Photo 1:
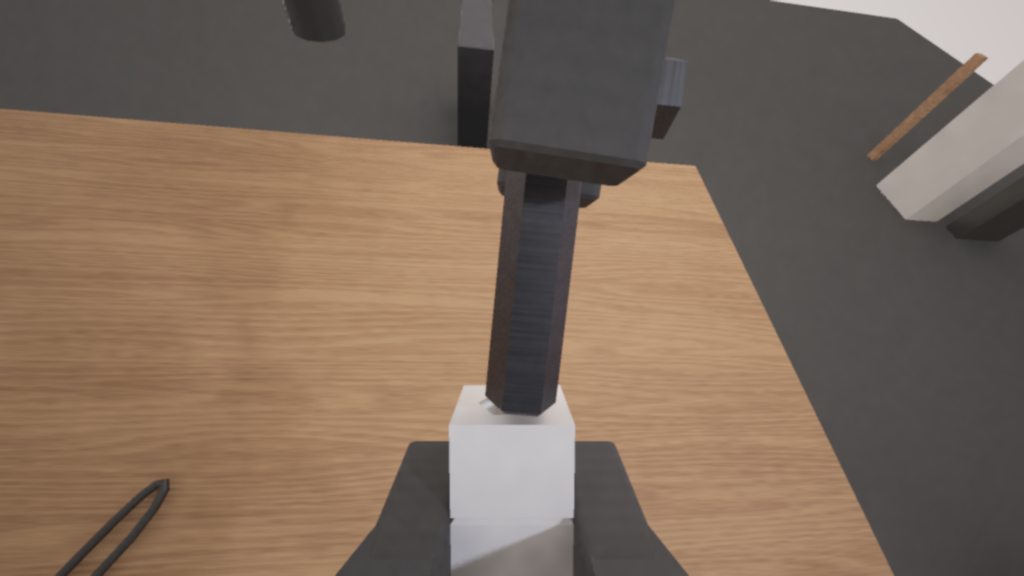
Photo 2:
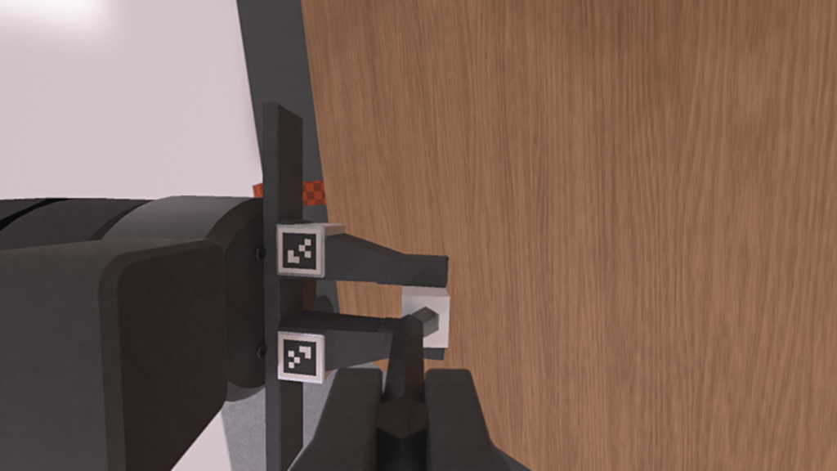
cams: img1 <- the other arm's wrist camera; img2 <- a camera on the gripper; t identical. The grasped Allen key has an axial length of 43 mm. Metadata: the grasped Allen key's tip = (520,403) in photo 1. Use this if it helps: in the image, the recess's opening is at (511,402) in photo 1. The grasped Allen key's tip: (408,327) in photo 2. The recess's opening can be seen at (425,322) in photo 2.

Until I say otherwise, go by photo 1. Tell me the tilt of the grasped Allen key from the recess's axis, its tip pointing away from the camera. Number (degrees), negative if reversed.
1.6

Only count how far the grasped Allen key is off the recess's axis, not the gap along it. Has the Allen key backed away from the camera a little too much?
No

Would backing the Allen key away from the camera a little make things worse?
No

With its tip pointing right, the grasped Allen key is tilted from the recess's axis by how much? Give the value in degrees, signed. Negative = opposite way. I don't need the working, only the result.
-5.8
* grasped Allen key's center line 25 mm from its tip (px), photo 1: (541,205)
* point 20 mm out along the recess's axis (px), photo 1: (511,260)
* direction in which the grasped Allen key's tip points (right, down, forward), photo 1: [-0.10, 0.99, 0.11]
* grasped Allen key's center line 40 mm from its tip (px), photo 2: (401,446)
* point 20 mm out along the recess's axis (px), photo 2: (429,353)
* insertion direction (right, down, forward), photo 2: [-0.03, -0.08, 1.00]
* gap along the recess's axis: 2 mm
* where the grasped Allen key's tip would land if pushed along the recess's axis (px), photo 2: (408,325)
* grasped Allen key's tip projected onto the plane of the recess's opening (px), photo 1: (520,417)
